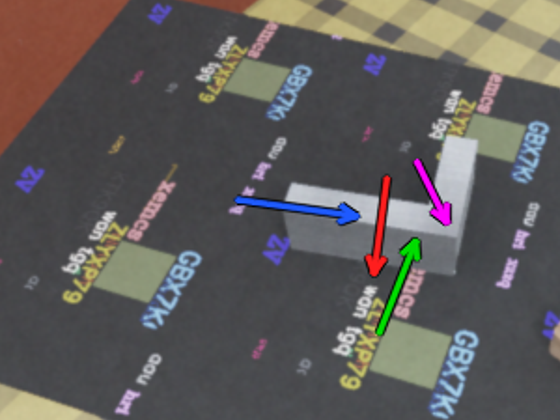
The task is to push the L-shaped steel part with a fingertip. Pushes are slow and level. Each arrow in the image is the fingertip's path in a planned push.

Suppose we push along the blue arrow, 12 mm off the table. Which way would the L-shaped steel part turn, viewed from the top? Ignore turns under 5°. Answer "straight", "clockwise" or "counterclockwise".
straight

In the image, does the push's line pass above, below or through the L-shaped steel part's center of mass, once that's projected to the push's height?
Through it

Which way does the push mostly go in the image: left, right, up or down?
right

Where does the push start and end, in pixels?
From [238, 199] to [355, 216]
